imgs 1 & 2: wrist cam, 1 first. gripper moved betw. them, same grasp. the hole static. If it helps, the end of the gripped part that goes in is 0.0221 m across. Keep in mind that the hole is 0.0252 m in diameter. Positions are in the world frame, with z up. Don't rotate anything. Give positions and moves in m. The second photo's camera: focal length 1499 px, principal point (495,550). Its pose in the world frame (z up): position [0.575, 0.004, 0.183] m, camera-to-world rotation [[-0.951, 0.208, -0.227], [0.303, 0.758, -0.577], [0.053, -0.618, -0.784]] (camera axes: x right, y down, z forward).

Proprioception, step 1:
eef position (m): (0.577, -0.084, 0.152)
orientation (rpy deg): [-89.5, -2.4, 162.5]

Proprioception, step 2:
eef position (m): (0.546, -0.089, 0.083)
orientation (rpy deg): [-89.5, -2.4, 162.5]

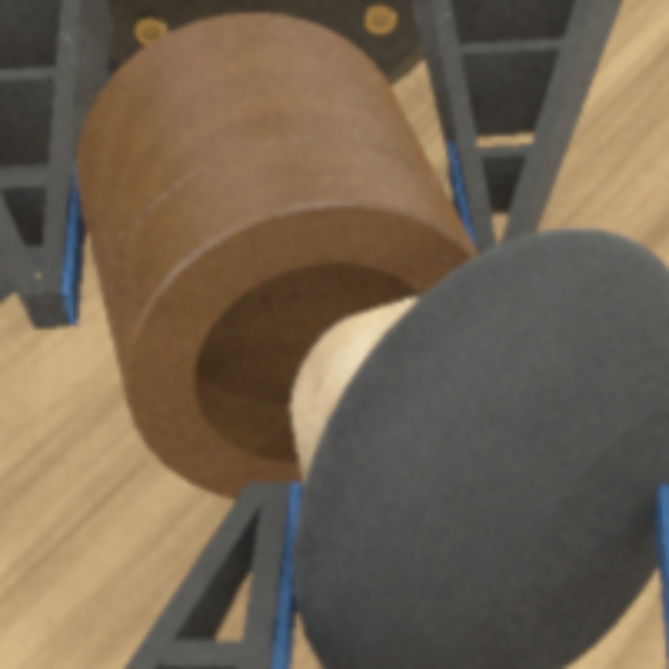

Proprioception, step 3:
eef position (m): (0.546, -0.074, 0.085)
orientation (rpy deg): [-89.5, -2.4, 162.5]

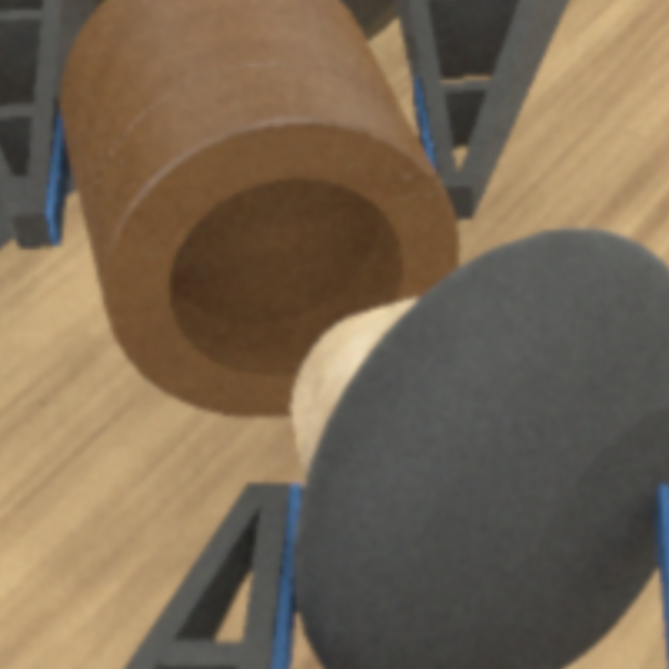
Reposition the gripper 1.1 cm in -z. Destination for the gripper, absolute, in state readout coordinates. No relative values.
(0.546, -0.074, 0.074)
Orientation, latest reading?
[-89.5, -2.4, 162.5]
